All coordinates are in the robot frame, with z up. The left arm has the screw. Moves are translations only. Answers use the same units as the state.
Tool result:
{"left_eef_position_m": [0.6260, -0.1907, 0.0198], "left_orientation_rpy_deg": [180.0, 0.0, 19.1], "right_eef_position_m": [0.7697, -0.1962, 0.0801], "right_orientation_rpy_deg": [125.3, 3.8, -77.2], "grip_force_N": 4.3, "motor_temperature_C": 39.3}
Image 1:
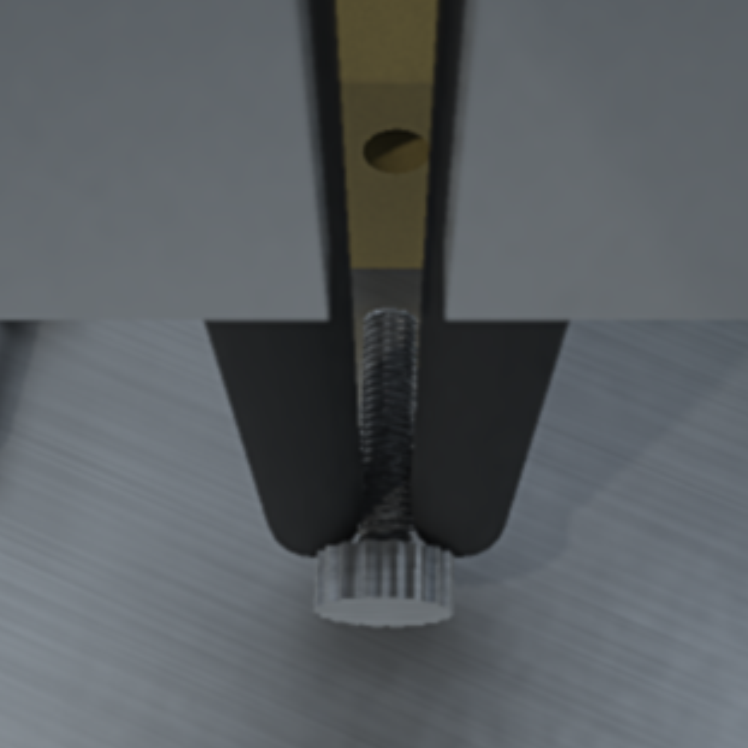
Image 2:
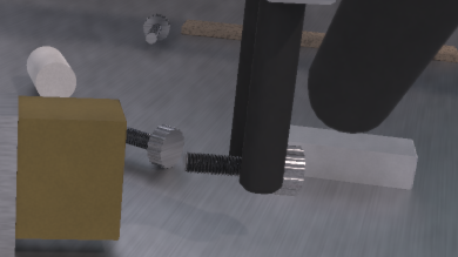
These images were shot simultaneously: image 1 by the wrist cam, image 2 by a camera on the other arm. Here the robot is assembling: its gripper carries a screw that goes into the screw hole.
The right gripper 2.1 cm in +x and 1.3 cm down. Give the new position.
[0.7907, -0.1962, 0.0671]
